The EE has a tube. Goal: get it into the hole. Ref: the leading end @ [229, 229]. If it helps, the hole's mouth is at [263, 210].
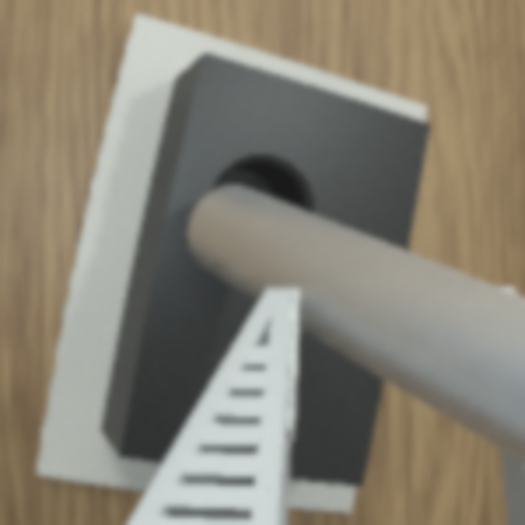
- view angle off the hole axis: 19.8°
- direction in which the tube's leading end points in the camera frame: [-0.55, -0.21, 0.80]
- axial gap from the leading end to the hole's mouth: 9.3 mm
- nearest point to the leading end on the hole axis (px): [276, 208]
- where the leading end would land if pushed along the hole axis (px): [217, 231]
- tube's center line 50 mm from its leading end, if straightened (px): [317, 220]

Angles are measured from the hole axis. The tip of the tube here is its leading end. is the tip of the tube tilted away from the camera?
no

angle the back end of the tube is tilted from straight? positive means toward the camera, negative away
-7.8°

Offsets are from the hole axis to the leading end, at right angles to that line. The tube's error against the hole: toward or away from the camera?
Toward

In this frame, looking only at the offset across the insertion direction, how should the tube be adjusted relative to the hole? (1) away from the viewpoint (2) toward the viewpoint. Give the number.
1

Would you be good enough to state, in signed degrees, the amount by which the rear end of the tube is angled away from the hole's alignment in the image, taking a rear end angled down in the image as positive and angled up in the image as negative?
+16.0°
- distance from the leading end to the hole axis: 12.5 mm
